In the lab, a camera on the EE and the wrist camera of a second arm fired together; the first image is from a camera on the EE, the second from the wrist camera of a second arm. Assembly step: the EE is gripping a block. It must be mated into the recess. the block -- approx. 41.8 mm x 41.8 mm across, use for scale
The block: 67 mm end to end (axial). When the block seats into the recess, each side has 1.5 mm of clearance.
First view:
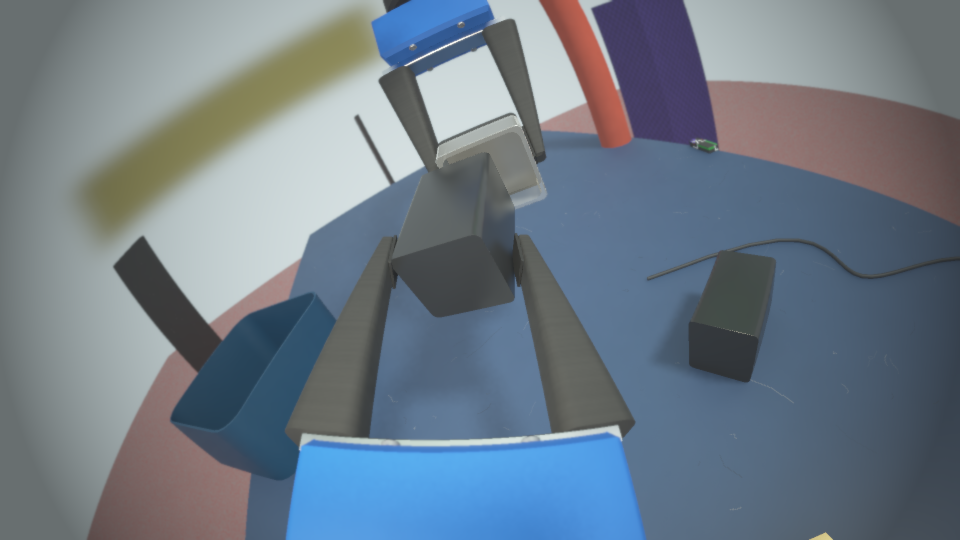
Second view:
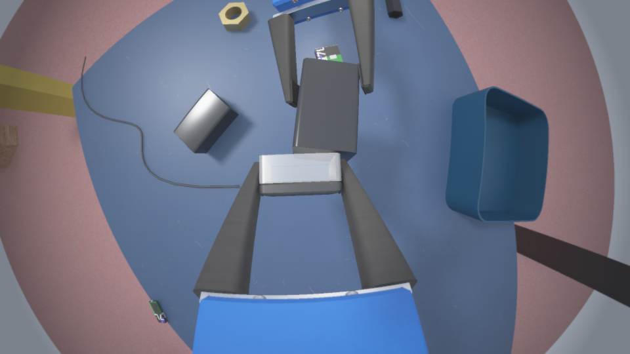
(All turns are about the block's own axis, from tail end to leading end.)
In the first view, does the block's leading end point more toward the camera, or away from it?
Away
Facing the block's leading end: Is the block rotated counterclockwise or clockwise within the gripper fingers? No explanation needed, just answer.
Clockwise
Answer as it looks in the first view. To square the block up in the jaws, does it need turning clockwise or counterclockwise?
Clockwise
